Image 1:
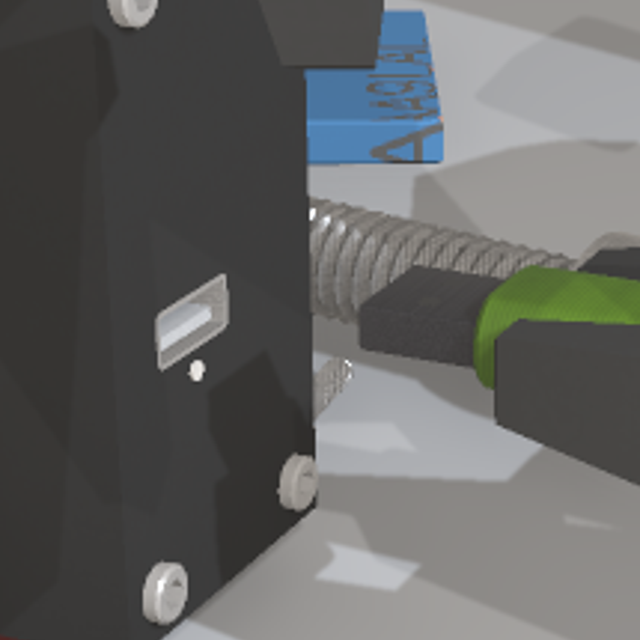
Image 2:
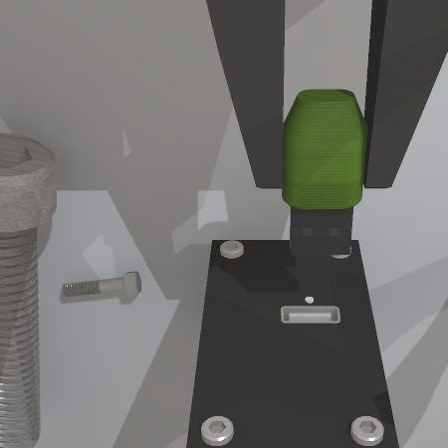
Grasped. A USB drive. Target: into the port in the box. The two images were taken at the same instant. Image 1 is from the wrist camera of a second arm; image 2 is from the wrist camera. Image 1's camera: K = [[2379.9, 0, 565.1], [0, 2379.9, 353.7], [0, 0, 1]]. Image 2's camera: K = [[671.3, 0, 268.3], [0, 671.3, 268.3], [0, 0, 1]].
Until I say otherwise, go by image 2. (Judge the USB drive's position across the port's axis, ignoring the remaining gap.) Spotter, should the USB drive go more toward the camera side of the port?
No

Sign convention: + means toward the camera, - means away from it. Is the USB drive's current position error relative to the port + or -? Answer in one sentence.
The error is +.

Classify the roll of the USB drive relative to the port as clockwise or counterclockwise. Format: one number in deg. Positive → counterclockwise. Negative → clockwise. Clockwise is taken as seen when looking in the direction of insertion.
0.0
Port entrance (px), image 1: [192, 321]
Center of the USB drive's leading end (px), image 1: [386, 305]
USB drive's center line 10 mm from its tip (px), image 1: [484, 321]
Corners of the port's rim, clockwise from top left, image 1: [158, 319], [223, 278], [224, 323], [161, 365]
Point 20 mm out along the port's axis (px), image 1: [376, 353]
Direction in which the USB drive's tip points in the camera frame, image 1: [-0.93, -0.15, 0.33]
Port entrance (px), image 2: [310, 314]
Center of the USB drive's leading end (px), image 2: [319, 249]
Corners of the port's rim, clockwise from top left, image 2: [283, 308], [336, 308], [338, 321], [283, 321]
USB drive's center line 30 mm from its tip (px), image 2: [325, 108]
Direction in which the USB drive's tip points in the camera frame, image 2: [0.01, 0.81, 0.58]
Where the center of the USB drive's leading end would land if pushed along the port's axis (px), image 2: [315, 329]
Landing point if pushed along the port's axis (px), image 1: [186, 272]

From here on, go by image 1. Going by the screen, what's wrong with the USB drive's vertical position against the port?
It's high

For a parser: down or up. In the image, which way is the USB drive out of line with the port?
up

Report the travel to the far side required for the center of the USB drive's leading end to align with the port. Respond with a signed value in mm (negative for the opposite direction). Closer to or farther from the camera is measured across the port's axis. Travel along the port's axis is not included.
2.9
